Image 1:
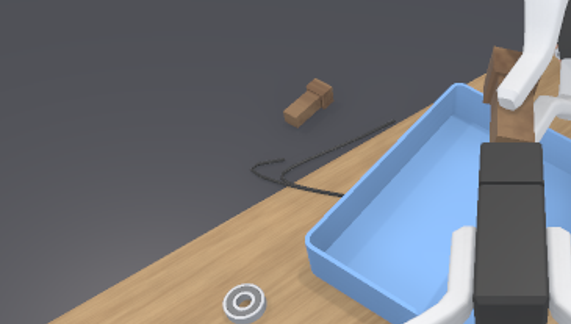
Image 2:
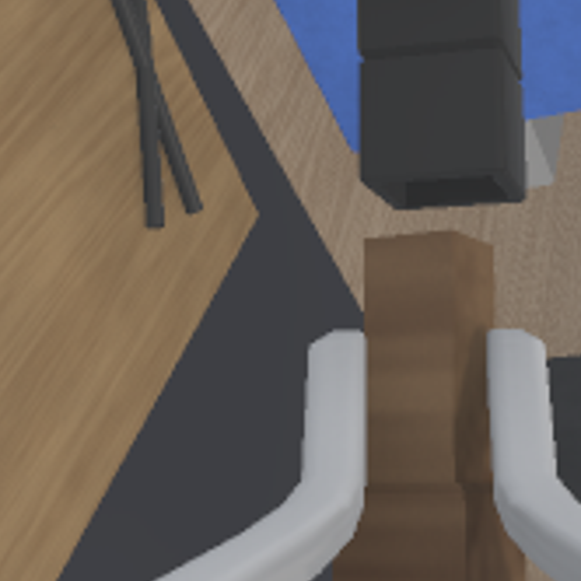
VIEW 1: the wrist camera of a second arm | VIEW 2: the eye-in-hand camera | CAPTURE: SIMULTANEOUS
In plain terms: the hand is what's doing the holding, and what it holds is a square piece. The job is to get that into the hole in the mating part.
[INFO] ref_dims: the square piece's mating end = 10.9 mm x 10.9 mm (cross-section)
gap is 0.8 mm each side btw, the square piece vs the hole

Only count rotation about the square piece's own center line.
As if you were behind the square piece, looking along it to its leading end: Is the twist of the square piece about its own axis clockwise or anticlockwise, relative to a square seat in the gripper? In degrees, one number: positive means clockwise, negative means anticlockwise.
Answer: -27
